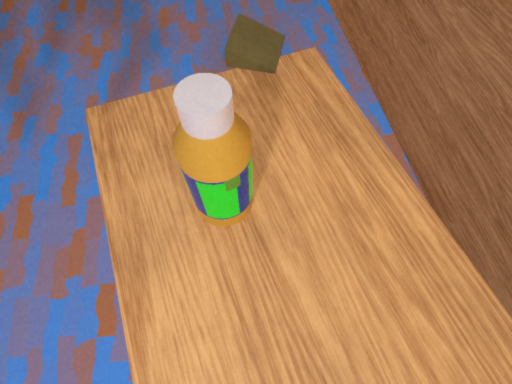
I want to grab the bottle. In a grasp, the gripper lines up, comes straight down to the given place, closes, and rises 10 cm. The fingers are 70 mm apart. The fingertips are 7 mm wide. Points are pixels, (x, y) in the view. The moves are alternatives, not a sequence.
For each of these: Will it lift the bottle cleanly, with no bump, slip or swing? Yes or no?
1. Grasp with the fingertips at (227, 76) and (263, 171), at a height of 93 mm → No
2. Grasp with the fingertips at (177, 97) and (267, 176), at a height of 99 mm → Yes
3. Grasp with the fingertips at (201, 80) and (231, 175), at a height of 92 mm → Yes
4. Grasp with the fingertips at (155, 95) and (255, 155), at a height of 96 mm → Yes
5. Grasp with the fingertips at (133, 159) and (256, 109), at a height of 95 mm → Yes
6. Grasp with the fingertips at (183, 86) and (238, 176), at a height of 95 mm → Yes
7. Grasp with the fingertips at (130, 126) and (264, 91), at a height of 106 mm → Yes
